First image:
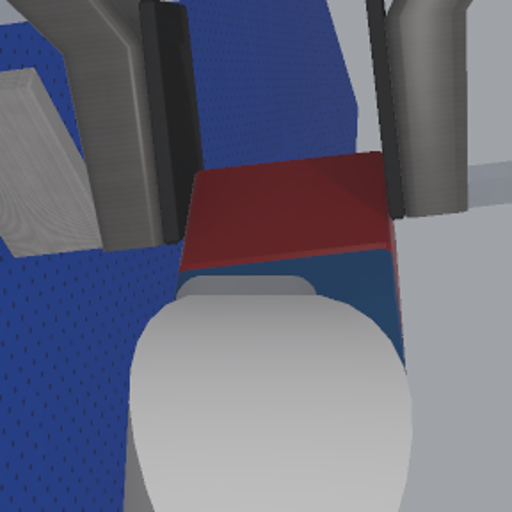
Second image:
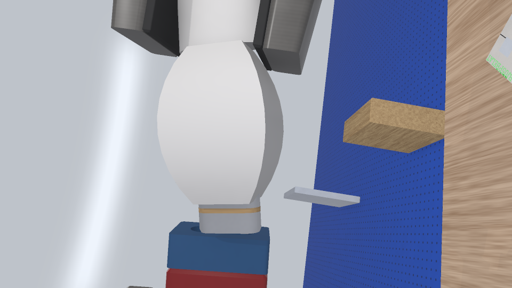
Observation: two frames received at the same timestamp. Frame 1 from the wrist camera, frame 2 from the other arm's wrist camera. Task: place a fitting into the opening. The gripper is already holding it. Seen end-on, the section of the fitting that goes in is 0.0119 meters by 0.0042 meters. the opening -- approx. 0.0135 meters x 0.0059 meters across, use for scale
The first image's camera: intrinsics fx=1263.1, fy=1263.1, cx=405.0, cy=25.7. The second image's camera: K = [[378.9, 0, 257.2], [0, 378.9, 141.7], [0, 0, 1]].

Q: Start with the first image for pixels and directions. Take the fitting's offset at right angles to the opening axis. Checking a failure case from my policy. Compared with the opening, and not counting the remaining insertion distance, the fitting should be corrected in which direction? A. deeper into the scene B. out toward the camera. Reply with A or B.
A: A
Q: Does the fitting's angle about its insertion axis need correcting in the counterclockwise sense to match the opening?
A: Yes.
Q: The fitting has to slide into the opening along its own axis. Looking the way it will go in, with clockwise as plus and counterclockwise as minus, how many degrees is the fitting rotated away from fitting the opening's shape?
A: +13.4°
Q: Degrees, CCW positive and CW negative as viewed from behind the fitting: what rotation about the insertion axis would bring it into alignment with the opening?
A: 13.4°
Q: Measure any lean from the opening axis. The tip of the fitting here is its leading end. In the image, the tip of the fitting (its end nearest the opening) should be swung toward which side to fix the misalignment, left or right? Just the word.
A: right
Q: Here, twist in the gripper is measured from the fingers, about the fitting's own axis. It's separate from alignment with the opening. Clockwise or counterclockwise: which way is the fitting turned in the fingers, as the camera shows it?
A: clockwise
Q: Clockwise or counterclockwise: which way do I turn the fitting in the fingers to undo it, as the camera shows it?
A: counterclockwise
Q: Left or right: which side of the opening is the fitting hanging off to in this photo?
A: left
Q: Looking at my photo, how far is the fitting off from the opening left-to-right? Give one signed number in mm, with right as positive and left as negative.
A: -4 mm
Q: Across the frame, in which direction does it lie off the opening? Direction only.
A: left
